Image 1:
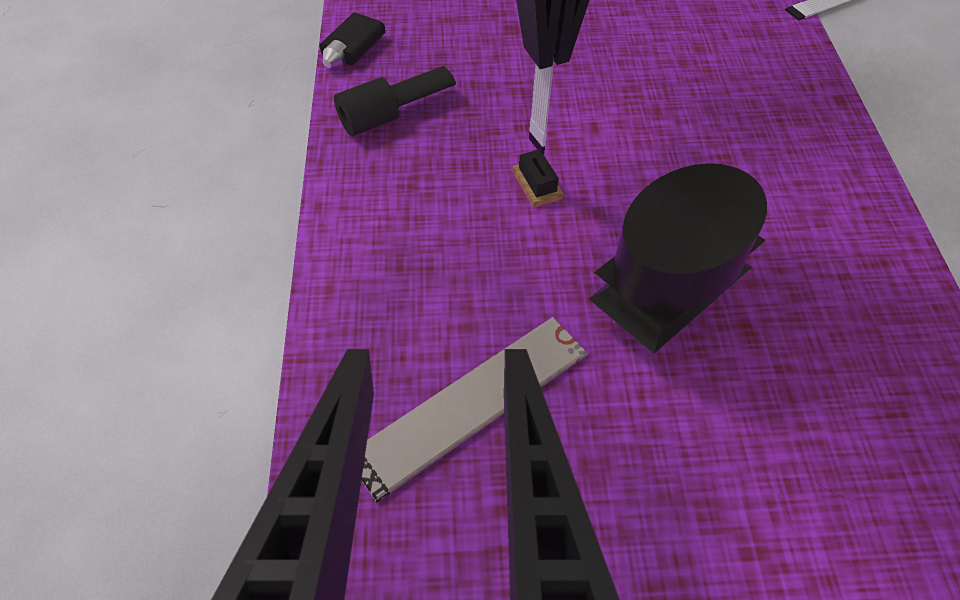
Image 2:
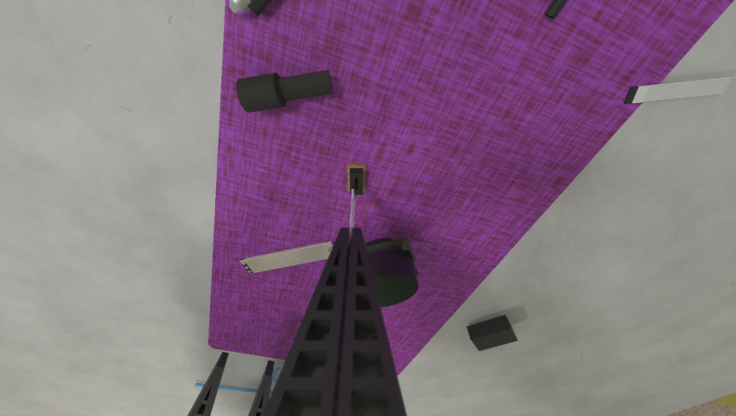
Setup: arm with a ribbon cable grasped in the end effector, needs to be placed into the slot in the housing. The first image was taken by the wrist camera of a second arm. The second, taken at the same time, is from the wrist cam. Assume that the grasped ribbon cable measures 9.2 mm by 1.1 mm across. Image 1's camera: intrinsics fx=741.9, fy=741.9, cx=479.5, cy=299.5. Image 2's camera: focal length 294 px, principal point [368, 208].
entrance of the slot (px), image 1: [538, 166]
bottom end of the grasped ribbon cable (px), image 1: [536, 146]
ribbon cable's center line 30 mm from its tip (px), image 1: [542, 80]
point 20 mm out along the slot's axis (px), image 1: [542, 125]
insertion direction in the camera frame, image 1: [0.00, 0.57, 0.82]
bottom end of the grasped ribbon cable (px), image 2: [353, 191]
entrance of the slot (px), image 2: [356, 184]
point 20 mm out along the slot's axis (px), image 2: [355, 202]
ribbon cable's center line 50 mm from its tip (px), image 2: [350, 248]
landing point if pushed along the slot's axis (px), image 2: [354, 183]
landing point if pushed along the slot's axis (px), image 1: [534, 165]
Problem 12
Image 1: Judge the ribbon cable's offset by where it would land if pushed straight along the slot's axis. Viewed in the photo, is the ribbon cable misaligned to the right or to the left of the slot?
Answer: Left
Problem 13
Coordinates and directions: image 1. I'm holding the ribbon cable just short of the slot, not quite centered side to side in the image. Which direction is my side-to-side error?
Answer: Leftward.
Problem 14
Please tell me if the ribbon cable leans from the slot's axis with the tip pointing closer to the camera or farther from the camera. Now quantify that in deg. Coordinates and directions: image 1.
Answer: farther, 1°
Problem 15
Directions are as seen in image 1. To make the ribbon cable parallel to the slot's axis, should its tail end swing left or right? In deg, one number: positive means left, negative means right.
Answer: 0
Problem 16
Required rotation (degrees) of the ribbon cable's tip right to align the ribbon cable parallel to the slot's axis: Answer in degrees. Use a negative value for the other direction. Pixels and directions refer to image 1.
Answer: 0
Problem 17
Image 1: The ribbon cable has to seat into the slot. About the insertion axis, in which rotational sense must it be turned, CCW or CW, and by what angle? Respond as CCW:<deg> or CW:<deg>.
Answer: CW:7
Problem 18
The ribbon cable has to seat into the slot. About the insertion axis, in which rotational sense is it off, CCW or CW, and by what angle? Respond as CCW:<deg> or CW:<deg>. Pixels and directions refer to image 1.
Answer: CCW:7
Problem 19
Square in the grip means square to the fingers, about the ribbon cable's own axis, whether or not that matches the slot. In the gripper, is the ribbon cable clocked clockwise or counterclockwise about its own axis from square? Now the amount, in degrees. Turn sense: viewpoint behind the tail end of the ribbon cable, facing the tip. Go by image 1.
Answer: counterclockwise, 6°
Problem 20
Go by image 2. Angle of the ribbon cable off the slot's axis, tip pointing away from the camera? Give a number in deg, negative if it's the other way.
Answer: -1
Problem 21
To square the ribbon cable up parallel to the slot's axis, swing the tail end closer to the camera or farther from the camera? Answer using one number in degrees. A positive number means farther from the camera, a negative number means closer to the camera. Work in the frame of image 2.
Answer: -1
